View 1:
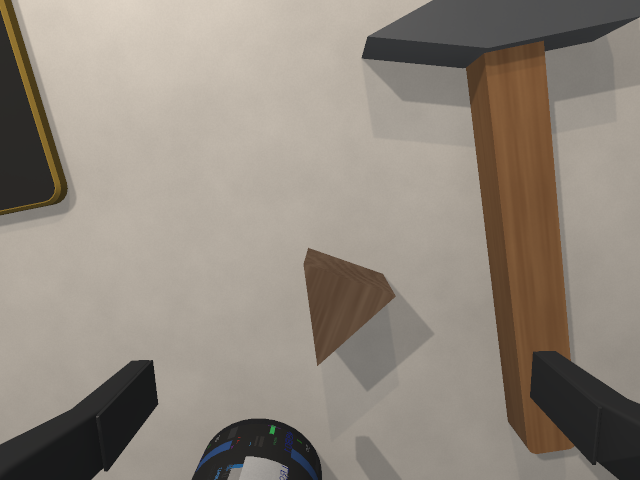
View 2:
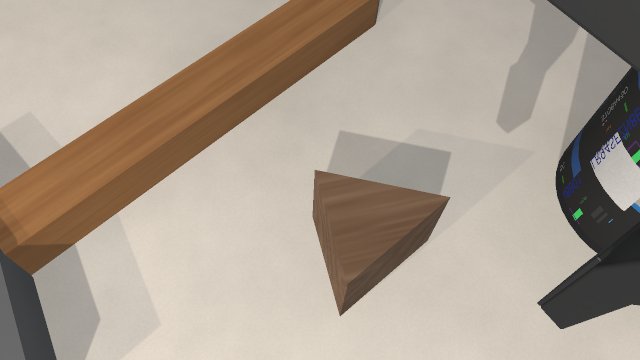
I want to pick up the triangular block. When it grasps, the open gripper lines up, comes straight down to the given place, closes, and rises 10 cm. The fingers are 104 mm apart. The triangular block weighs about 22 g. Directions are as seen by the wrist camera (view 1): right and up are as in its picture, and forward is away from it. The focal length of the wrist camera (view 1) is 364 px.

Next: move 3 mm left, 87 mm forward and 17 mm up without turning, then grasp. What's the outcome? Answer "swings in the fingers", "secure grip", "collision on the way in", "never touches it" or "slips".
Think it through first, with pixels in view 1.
Open fingertips: [226, 284] and [427, 278]
Their height above the table: 12 mm
Way in: clear.
The fingers overlap it by 26 mm from their tips.
Width at the pads: 39 mm
Once gripped, the pads press on it about 5° from head-on.
Weight: about 22 g
Center of mass: [337, 296], 9 mm horizontally from the middle of where it's gripped
The pads can hold that.
Answer: secure grip
